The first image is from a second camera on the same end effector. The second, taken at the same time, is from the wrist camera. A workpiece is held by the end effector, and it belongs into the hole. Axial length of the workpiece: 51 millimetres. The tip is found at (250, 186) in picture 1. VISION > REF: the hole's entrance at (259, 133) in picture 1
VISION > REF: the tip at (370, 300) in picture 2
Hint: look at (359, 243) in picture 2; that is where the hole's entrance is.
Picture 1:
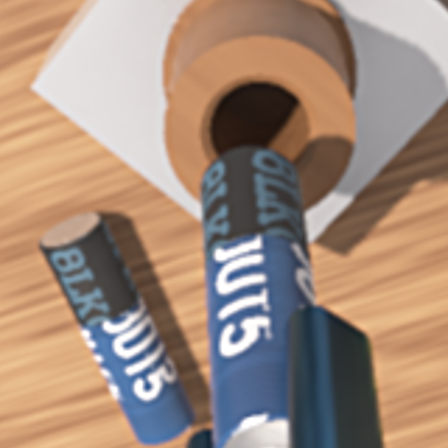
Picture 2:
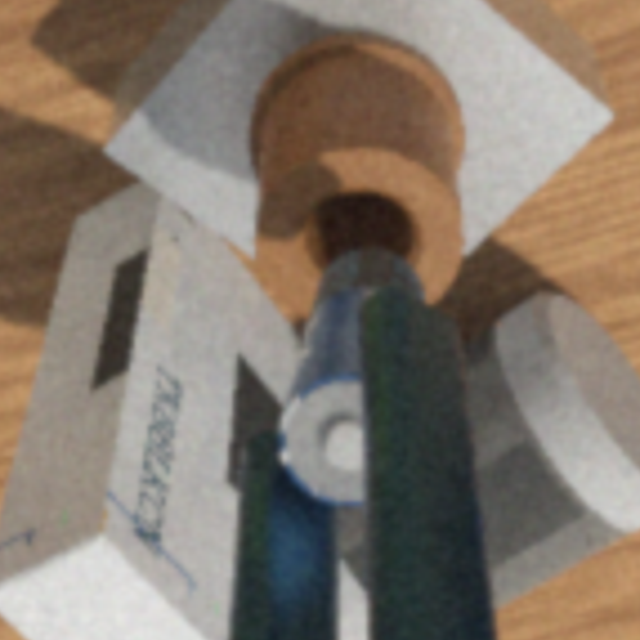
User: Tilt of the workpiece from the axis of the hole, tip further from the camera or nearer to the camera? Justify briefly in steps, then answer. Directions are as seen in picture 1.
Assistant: Tip at (250, 186)
30 mm back along its center line: (264, 336)
If it were straight, that would be at (248, 277)
The difference has a component of 64.1 px further from the camera
At about 7.2 px/mm, that's 64.1 / 7.2 = 8.9 mm
Its rear end leans asin(8.9 / 30) = 17° that way, so its tip points nearer to the camera
=> Nearer
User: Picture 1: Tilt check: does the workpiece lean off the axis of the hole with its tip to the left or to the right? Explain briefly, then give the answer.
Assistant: Tip at (250, 186)
30 mm back along its center line: (264, 336)
If it were straight, that would be at (248, 277)
The difference has a component of 16.1 px to the right
At about 8.02 px/mm, that's 16.1 / 8.02 = 2.0 mm
Its rear end leans asin(2.0 / 30) = 4° that way, so its tip points to the left
=> Left
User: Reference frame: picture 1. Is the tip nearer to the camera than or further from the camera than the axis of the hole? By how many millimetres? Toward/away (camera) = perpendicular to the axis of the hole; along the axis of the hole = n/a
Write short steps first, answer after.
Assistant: Picture 1: tip at (250, 186), hole at (259, 133)
Picture 2: tip at (370, 300), hole at (359, 243)
Let g be the gap along the axis, d the offset away from picture 1's camera, and s the offset to the right in picture 1
s ≈ -1.3 mm
In picture 1 it looks 7.2 mm out along the axis: 0.33 g + 0.94 d + 0.01 s = 7.2
In picture 2 it looks 7.4 mm out along the axis: 0.52 g - 0.85 d - 0.04 s = 7.4
Solving: g = 16.9 mm, d = 1.7 mm
=> 1.7 mm further
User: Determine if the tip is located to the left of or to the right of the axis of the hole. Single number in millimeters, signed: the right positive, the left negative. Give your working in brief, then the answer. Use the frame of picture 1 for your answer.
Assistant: Tip at (250, 186), hole at (259, 133)
Gap along the axis ≈ 17.0 mm
Pushed straight in, it lands at (251, 144)
Its miss has a component of 8.4 px to the left
Scale that way ≈ 6.55 px/mm
Offset = 8.4 / 6.55 = 1.3 mm
=> -1.3
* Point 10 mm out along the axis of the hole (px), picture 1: (259, 156)
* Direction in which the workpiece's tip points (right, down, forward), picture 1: [-0.06, -0.76, 0.65]
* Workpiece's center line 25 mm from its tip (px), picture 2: (361, 362)
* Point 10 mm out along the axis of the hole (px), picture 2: (359, 282)
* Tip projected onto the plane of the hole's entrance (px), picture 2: (368, 232)
